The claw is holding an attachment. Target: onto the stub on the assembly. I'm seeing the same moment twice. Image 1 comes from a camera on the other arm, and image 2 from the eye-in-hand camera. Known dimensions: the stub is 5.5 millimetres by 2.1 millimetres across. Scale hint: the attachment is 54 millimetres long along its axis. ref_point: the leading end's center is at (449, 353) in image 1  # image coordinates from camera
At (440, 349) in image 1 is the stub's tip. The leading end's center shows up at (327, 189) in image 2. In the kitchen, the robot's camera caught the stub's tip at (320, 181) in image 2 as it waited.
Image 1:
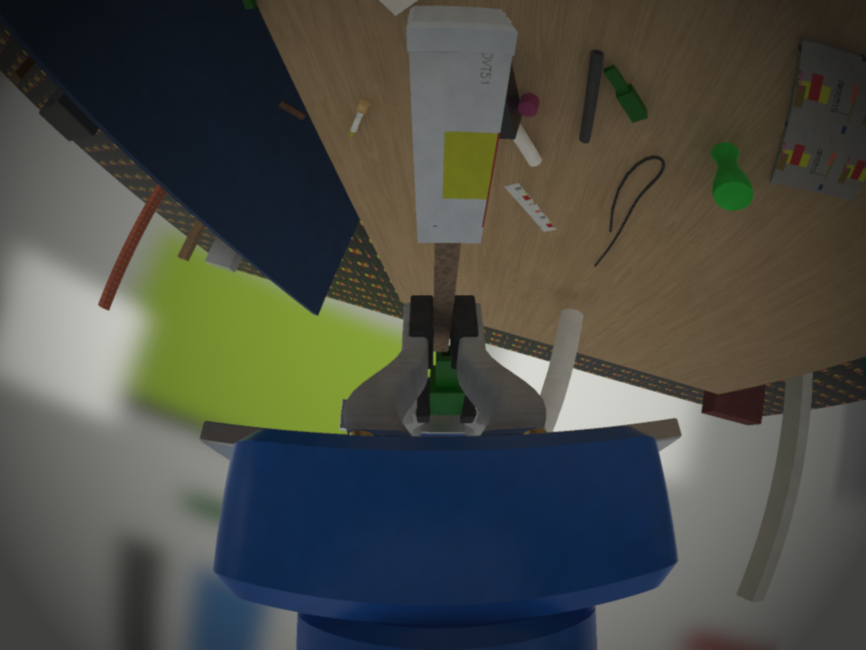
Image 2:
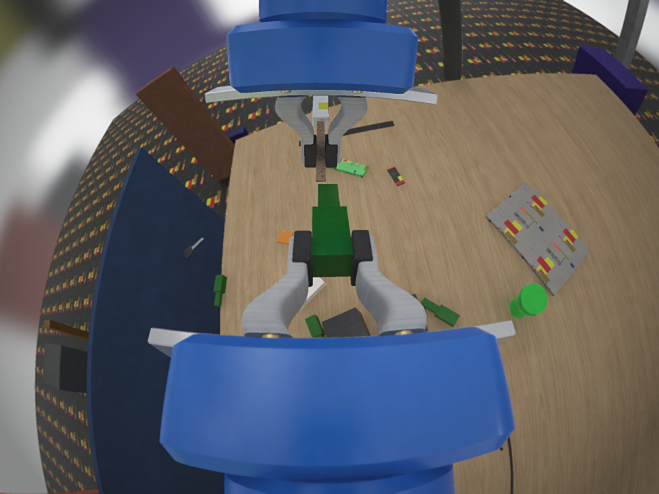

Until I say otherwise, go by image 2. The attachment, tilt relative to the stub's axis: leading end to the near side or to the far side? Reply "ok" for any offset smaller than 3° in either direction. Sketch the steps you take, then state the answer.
If it were straight, the attachment would be seen about 43° from end-on
It's seen about 34° from end-on
Its rear end leans 43 - 34 = 9° to the near side, so its leading end points to the far side
So: Far side
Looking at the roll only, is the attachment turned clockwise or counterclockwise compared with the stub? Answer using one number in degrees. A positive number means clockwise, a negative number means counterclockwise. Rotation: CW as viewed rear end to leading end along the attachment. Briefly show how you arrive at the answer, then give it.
Across its leading end, its midline runs from (317, 189) to (337, 188)
Matched to the stub, that would run from (317, 189) to (337, 189)
So it's rolled about 1° counterclockwise
So: -1
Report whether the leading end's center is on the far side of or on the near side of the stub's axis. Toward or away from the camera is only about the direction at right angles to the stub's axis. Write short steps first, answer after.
Image 2: leading end at (327, 189), stub at (320, 181)
Image 1: leading end at (449, 353), stub at (440, 349)
Let g be the gap along the axis, d the offset away from image 2's camera, and s the offset to the right in image 2
s ≈ 3.6 mm
In image 2 it looks 4.3 mm out along the axis: 0.65 g + 0.76 d - 0.01 s = 4.3
In image 1 it looks 1.2 mm out along the axis: 0.36 g - 0.93 d - 0.04 s = 1.2
Solving: g = 5.8 mm, d = 0.8 mm
So: Far side
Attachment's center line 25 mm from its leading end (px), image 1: (447, 379)
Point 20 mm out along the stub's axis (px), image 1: (439, 366)
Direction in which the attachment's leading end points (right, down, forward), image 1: [-0.01, -0.56, -0.83]
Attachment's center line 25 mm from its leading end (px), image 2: (329, 218)
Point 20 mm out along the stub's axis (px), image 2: (321, 207)
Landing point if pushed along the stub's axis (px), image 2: (327, 182)
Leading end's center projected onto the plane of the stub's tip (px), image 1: (450, 347)
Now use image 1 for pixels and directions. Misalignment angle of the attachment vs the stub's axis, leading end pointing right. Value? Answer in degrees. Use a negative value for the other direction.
-1
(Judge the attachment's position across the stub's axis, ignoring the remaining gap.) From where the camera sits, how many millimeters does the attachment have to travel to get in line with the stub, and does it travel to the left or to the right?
3.6 mm, to the left
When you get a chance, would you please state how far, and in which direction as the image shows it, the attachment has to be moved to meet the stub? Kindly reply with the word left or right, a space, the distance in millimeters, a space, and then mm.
left 3.6 mm
